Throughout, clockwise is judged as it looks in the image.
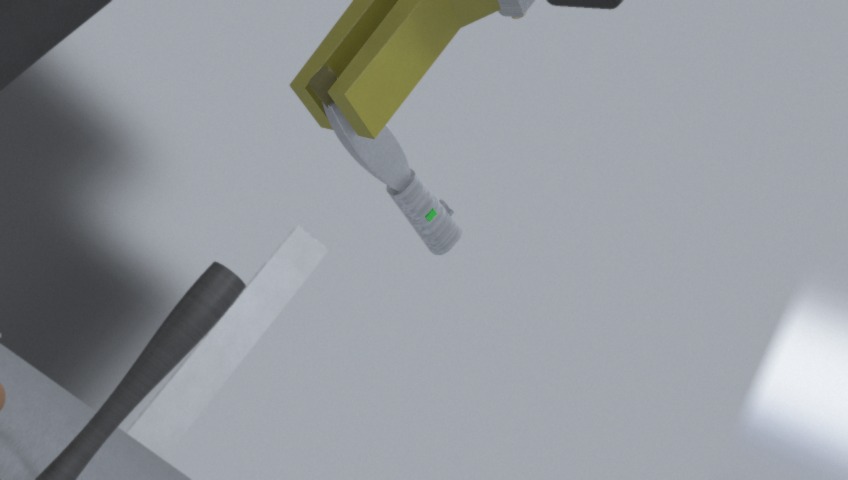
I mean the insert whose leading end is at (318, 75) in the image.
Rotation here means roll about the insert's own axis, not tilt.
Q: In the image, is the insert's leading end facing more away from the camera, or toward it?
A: toward

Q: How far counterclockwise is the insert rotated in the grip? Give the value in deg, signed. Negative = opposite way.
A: -13
